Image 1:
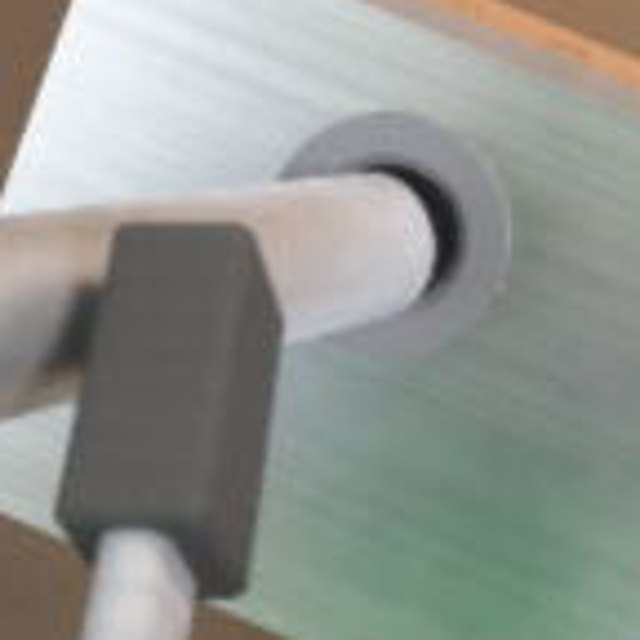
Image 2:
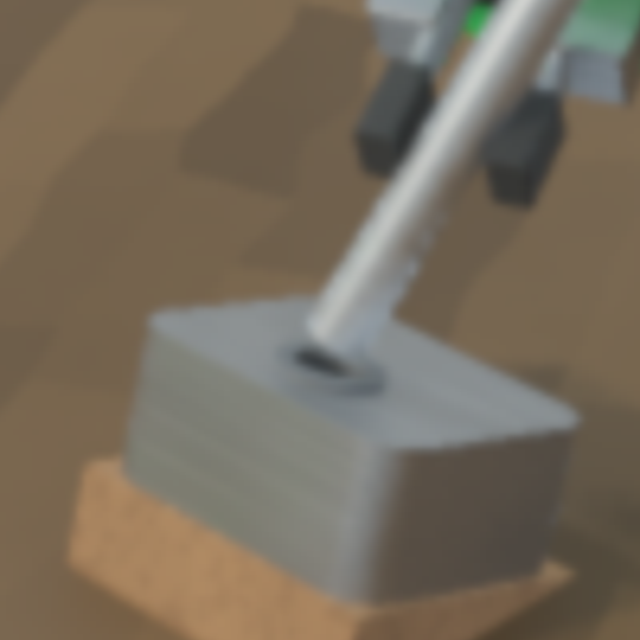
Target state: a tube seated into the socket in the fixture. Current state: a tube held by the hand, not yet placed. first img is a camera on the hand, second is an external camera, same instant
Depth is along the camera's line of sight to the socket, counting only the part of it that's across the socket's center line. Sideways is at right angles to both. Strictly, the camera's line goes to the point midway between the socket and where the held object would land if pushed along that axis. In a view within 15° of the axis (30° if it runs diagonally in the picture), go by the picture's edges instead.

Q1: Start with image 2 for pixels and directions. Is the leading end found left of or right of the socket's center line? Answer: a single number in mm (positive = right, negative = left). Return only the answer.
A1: 0
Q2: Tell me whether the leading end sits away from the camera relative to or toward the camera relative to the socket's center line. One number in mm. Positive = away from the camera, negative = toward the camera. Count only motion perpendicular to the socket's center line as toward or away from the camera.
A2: 0
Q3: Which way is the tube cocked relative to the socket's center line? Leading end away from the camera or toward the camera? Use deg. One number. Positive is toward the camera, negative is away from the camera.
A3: -8
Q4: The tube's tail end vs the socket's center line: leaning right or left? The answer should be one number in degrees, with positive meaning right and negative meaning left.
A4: 18
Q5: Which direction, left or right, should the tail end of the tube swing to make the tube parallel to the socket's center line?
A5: Left
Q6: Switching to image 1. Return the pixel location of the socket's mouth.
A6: (385, 236)
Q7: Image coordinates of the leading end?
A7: (370, 245)
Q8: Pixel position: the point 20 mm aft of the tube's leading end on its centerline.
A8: (220, 274)
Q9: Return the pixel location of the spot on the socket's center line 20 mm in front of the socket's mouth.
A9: (324, 273)
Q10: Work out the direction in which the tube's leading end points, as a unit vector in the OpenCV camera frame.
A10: [0.42, -0.06, 0.91]
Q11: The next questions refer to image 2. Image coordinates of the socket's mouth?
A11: (331, 363)
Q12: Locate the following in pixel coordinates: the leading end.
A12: (337, 336)
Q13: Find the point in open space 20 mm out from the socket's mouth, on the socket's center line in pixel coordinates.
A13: (352, 262)
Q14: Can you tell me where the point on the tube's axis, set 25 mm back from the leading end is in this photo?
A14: (402, 230)
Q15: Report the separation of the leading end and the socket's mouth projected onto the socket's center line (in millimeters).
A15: 5
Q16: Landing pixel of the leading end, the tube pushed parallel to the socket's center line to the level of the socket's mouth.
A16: (331, 363)
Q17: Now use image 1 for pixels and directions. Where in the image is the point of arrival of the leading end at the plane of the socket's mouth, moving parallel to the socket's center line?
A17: (384, 236)
